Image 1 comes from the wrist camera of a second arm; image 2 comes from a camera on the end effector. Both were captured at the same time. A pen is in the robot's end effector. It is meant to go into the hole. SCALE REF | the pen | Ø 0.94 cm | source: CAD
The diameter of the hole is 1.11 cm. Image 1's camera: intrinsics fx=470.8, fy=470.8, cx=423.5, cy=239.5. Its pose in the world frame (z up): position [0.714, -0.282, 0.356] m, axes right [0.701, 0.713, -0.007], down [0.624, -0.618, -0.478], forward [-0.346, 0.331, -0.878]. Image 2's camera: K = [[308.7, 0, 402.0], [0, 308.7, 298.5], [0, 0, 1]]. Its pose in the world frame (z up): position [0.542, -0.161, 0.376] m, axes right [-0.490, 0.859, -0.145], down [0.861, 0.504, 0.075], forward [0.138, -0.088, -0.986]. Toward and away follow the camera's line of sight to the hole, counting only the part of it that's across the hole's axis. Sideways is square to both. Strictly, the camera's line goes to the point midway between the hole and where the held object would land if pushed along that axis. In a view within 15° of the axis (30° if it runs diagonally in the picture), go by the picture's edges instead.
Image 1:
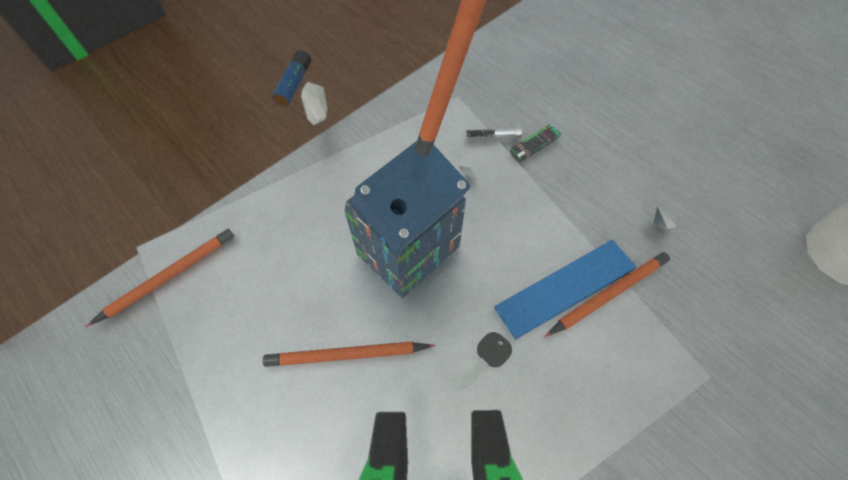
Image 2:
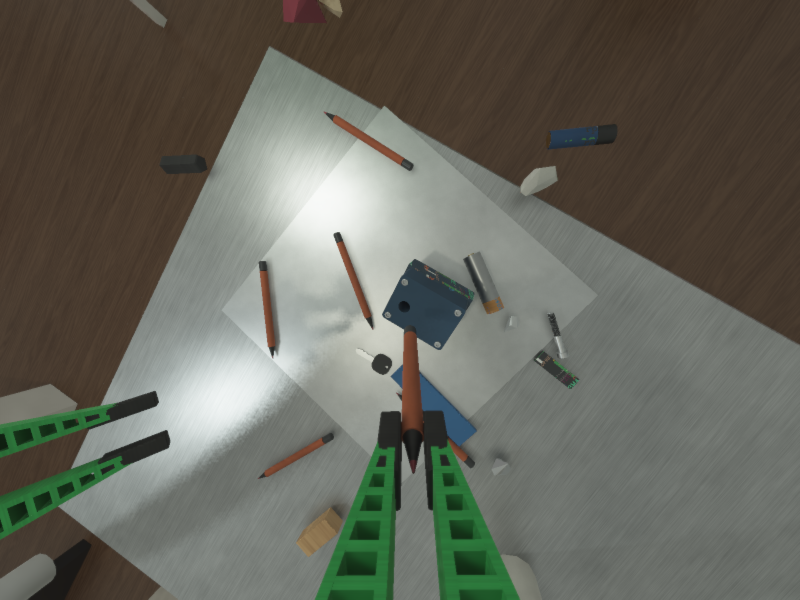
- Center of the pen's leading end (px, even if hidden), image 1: [422, 151]
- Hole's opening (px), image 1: [398, 206]
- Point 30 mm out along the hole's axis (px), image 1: [407, 190]
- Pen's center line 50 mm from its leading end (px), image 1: [446, 79]
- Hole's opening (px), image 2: [404, 306]
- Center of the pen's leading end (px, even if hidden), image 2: [410, 330]
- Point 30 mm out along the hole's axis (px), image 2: [393, 320]
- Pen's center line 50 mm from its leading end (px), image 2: [410, 362]
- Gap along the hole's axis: 45.8 mm
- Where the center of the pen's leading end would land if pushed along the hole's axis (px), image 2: [424, 308]
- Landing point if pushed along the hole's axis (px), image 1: [407, 181]
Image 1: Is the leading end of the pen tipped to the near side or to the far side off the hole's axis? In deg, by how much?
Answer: Near side, 16°
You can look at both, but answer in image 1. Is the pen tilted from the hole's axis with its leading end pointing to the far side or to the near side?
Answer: Near side
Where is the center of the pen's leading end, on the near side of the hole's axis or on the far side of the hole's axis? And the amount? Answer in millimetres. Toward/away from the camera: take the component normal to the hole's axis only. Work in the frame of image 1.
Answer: Far side, 18.3 mm
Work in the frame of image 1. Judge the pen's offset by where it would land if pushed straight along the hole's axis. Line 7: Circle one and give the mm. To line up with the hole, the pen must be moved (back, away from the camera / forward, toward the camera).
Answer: Forward, toward the camera, 18.3 mm
